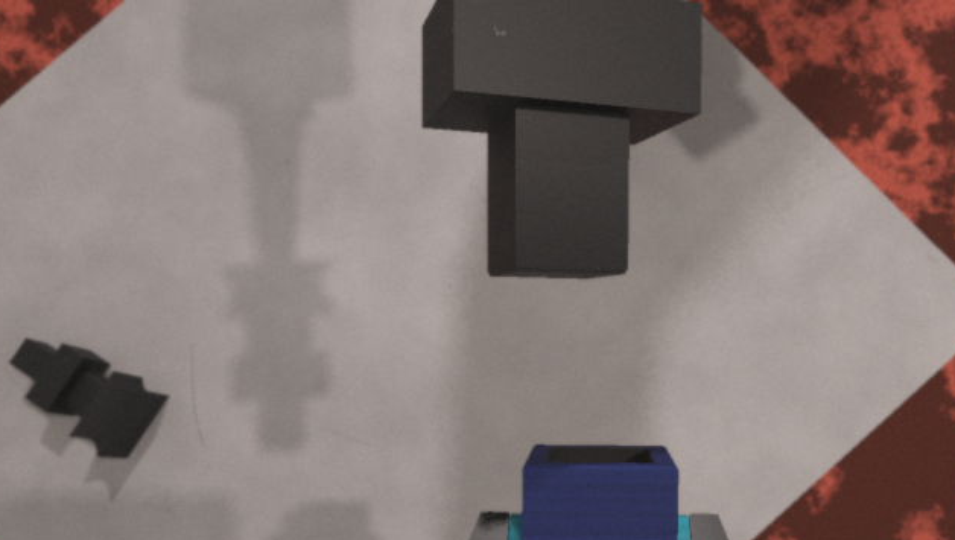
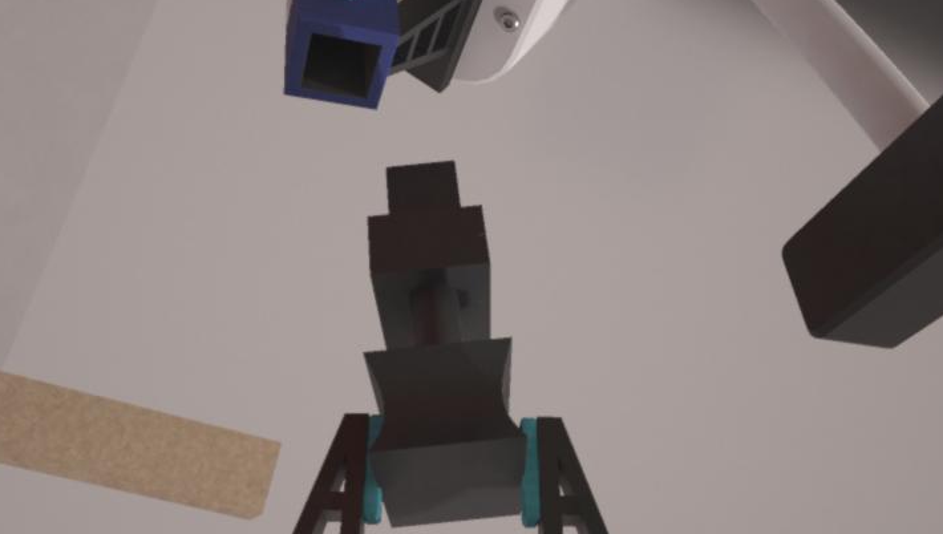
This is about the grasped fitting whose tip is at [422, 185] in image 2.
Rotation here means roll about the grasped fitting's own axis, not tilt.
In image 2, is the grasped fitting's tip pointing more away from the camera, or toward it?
away
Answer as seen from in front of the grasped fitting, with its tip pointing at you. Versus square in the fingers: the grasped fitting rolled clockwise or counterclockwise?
clockwise
